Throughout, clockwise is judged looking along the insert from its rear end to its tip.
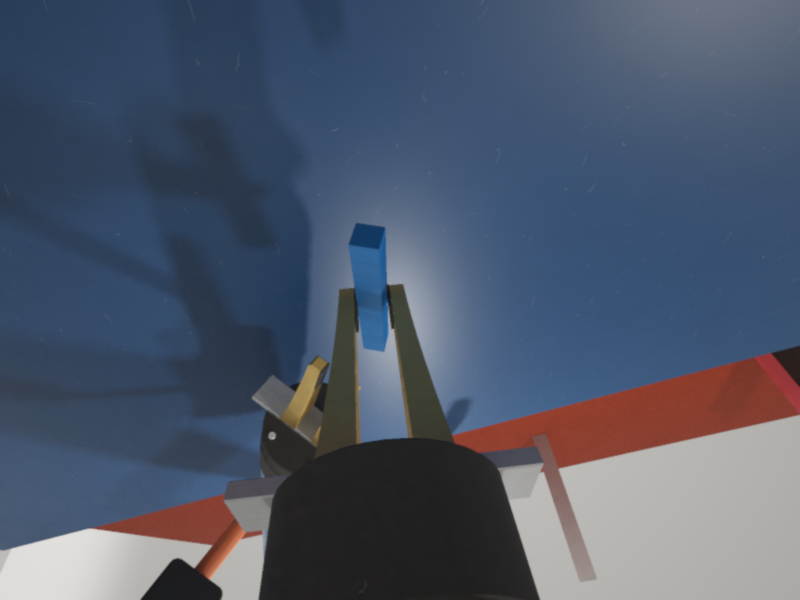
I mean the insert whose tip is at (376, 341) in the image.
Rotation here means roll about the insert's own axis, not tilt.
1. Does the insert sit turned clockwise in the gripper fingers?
yes
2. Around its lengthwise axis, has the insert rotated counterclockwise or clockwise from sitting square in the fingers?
clockwise
